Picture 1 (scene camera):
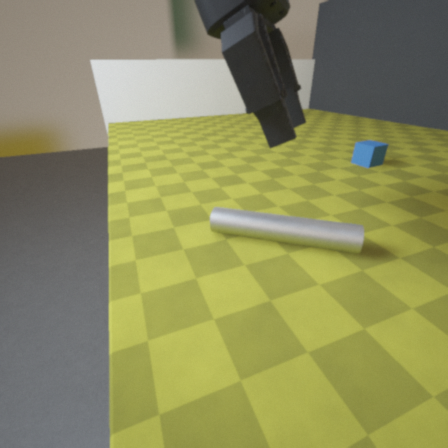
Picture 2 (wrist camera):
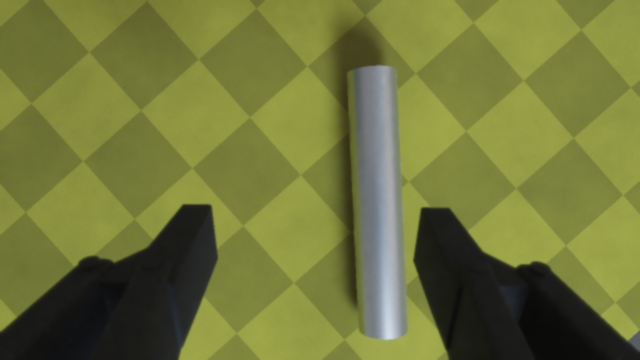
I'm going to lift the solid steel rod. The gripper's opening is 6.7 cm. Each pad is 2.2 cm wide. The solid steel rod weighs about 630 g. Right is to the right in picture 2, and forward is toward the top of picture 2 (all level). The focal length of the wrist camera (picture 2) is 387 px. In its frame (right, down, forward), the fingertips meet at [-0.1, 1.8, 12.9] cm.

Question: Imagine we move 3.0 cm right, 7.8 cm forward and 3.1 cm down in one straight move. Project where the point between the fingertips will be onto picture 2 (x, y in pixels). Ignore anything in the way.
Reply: [389, 33]

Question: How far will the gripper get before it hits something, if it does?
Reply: All the way

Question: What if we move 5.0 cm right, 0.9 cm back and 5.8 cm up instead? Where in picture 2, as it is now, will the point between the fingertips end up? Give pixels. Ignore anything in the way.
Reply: [584, 328]

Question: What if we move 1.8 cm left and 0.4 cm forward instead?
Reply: [262, 222]

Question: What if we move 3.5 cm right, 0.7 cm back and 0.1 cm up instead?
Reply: [422, 255]

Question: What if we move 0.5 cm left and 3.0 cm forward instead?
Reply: [301, 145]
